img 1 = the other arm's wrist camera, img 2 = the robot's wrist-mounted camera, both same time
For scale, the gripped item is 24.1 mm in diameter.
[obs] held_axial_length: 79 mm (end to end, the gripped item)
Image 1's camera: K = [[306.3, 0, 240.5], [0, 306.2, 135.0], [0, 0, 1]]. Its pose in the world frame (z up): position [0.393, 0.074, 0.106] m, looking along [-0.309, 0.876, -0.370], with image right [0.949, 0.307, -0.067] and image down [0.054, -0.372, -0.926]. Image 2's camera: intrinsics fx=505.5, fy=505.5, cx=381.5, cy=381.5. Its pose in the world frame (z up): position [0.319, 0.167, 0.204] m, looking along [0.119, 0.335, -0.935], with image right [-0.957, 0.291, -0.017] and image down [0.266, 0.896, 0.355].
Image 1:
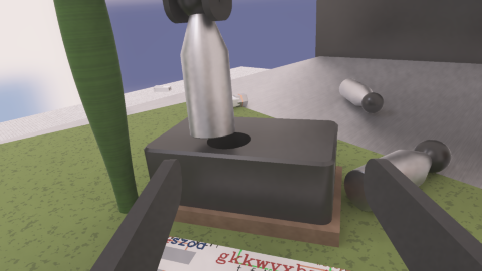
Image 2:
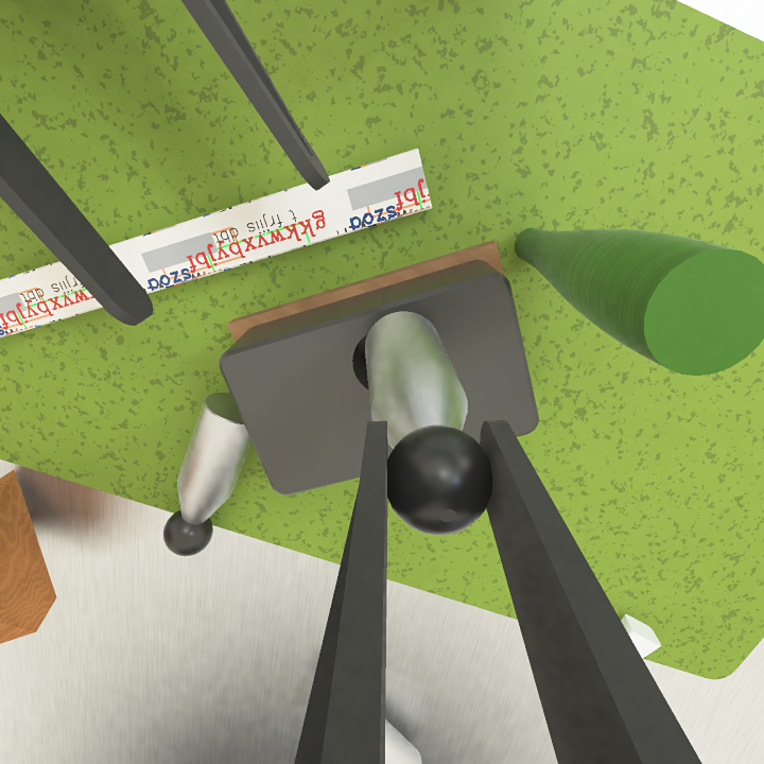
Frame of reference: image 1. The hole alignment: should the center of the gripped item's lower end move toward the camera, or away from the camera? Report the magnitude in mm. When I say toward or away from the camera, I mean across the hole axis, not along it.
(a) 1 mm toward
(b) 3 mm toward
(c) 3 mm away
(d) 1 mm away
c

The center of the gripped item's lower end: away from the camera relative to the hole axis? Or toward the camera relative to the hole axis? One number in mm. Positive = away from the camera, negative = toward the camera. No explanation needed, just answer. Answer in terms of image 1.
-3

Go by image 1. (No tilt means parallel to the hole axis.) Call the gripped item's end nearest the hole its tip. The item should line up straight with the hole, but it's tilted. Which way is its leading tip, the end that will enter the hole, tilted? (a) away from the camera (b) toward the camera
b

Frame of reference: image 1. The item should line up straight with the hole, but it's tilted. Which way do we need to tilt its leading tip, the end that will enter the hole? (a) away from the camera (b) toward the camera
a

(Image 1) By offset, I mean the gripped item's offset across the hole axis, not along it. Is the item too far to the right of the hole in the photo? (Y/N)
N

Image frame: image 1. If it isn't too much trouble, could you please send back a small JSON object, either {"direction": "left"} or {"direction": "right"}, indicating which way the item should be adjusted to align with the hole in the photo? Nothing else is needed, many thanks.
{"direction": "right"}
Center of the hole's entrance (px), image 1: (228, 140)
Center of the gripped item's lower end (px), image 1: (213, 133)
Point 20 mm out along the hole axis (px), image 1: (225, 105)
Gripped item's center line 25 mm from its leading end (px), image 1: (208, 86)
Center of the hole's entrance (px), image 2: (388, 362)
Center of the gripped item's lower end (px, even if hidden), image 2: (402, 346)
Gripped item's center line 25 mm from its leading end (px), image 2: (411, 381)
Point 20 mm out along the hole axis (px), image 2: (388, 383)
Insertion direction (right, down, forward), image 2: [0.02, -0.36, 0.93]
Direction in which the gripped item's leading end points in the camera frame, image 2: [-0.07, -0.45, 0.89]
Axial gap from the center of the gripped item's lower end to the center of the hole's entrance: 6 mm
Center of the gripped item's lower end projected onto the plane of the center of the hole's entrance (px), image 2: (401, 341)
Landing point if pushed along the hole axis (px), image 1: (214, 143)
